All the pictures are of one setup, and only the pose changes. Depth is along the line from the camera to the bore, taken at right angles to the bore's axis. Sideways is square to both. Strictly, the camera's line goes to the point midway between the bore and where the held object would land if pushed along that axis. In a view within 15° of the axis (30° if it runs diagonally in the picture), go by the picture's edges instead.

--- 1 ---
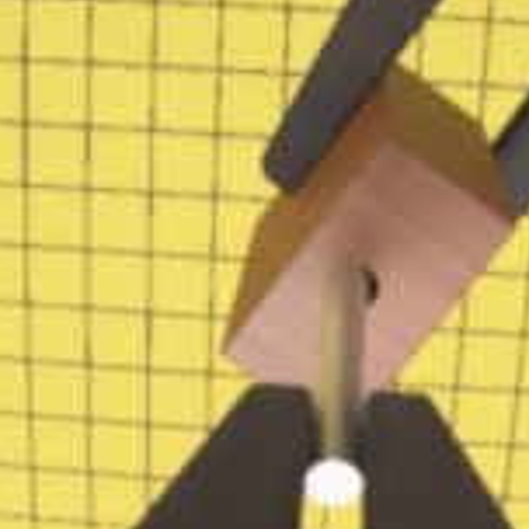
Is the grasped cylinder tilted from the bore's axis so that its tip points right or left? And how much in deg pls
0°
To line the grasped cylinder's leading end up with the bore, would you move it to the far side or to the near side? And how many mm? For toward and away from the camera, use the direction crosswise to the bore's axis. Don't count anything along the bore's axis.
Far side, 0.7 mm
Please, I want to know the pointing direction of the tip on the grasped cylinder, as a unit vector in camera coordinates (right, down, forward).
[0.03, -0.39, 0.92]

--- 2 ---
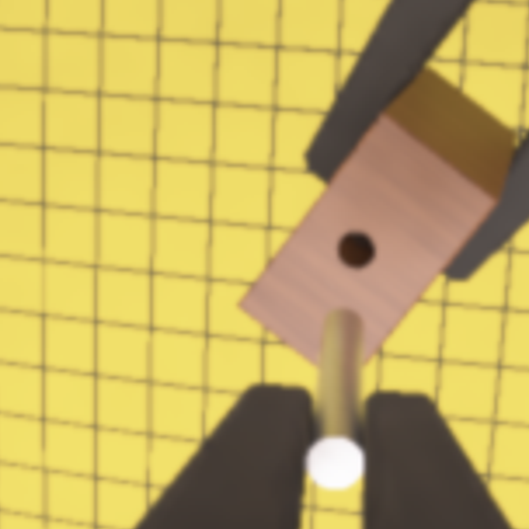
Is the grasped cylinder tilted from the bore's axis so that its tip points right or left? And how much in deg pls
Left, 8°
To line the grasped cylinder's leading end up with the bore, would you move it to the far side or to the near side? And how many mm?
Near side, 2.5 mm
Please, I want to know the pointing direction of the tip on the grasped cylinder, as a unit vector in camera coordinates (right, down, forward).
[0.02, -0.20, 0.98]

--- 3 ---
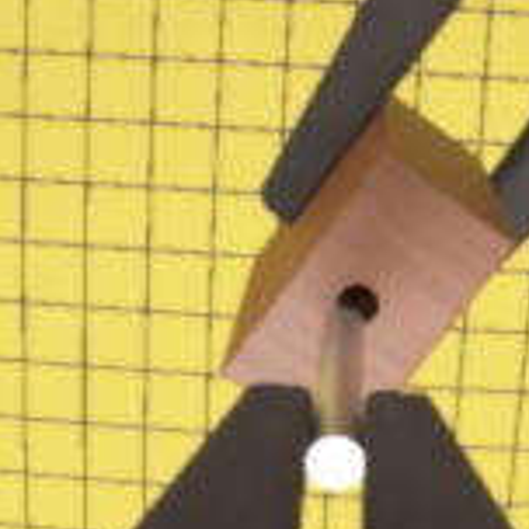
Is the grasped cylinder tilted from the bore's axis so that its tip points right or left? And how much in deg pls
0°
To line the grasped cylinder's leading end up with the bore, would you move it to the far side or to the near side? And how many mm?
Near side, 2.8 mm
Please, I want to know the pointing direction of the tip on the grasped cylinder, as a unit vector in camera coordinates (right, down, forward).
[0.02, -0.20, 0.98]

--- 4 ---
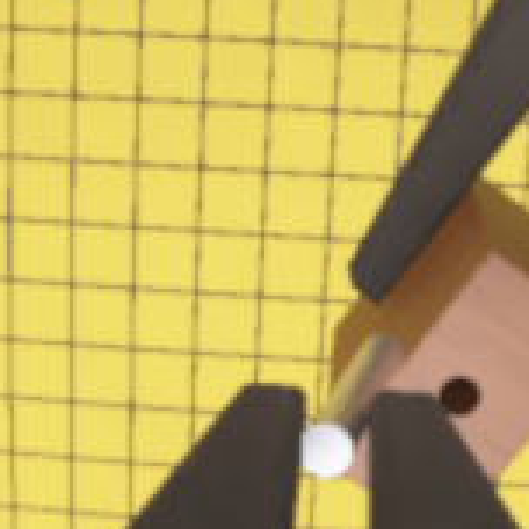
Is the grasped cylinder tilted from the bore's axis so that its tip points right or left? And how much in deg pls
Right, 7°
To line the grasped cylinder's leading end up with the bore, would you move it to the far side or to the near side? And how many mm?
Far side, 6.7 mm
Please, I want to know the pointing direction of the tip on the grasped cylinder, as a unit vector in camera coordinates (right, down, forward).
[0.16, -0.09, 0.98]

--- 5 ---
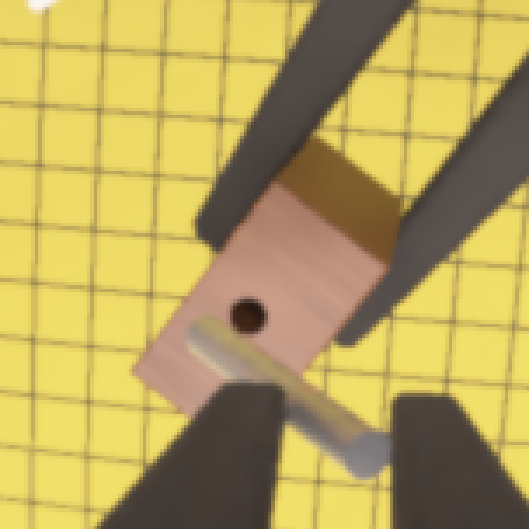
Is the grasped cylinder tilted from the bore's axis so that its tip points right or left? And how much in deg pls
Left, 32°
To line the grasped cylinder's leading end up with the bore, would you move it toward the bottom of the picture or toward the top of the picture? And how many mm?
Down, 3.4 mm
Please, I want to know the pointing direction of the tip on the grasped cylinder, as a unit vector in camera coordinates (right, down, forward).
[-0.46, -0.17, 0.87]

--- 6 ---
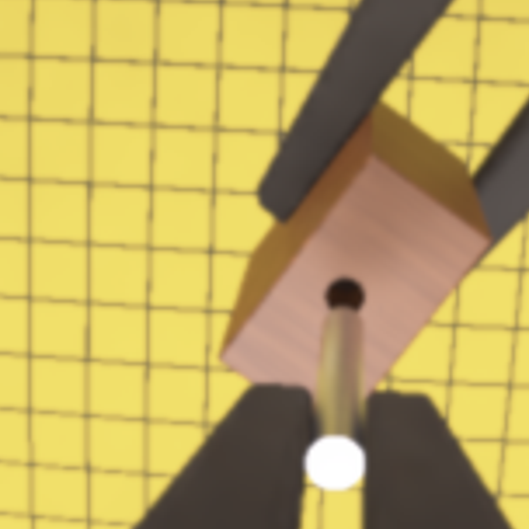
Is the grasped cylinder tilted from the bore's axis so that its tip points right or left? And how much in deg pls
0°
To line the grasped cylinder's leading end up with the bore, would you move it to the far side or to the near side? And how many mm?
0.0 mm
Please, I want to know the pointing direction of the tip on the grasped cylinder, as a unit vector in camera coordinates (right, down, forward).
[0.02, -0.20, 0.98]

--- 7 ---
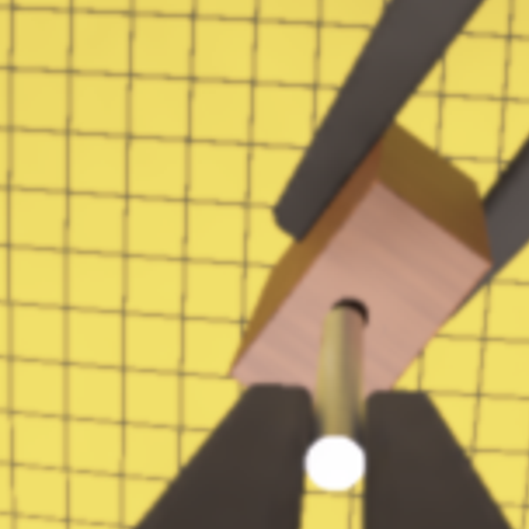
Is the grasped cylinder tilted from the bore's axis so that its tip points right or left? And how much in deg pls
Left, 2°
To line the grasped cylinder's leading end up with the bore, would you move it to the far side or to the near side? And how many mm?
Far side, 4.2 mm
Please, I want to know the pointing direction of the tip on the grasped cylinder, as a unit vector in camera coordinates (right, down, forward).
[0.02, -0.20, 0.98]

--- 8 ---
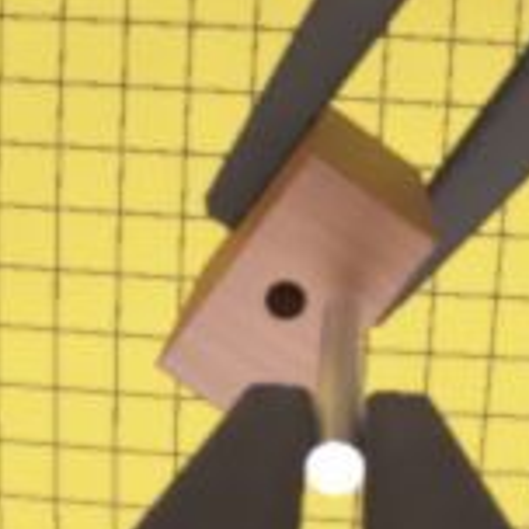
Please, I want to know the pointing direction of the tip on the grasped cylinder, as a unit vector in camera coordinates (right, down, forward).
[0.02, -0.25, 0.97]
